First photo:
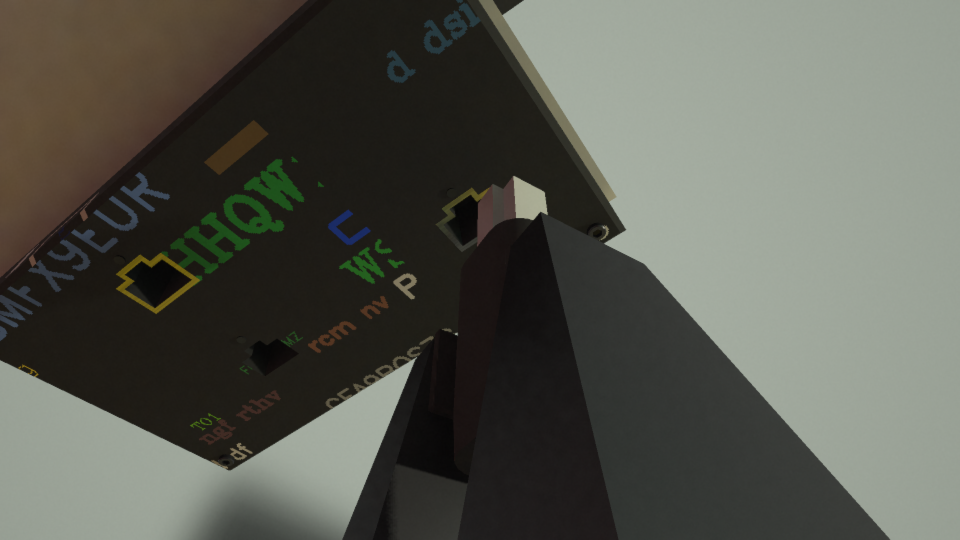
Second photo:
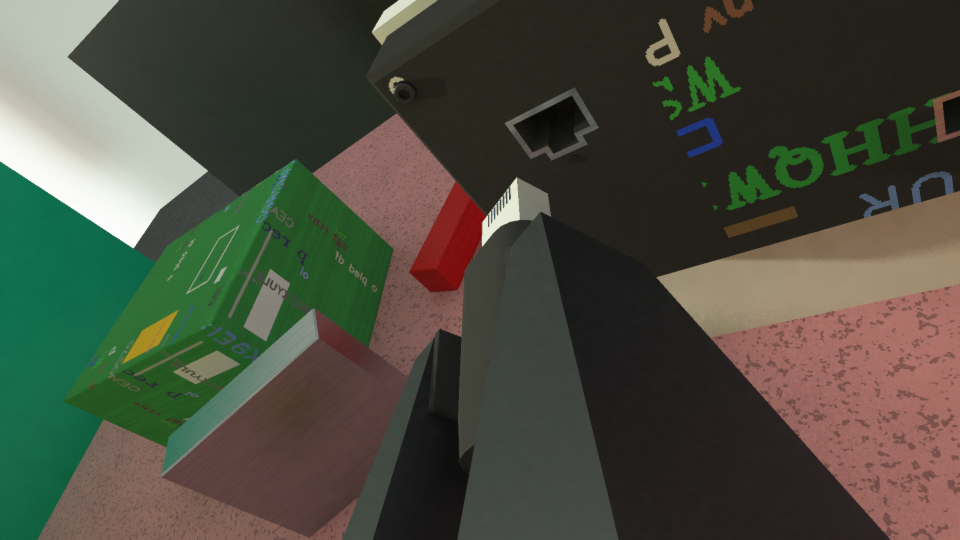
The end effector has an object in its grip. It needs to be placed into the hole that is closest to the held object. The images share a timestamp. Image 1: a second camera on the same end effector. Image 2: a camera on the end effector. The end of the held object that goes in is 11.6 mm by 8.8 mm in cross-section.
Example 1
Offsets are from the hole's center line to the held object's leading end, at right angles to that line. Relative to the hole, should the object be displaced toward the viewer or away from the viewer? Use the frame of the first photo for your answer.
Away from the viewer

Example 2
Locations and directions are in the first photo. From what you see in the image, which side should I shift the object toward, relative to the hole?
The left

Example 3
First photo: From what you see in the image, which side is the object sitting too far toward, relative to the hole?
The right

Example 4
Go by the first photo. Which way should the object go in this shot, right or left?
It should go left.

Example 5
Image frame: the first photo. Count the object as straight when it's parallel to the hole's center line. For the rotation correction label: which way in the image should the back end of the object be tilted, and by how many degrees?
Right, 9°

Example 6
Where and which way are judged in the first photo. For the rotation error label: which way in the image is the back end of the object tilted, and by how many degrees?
Left, 9°

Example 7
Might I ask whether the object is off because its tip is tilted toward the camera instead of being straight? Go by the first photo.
Yes

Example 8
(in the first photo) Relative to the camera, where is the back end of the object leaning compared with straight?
Away from the camera

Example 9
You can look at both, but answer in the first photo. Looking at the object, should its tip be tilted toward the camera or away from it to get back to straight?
away

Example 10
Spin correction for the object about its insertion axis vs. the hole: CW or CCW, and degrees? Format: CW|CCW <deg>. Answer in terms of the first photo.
CW 24
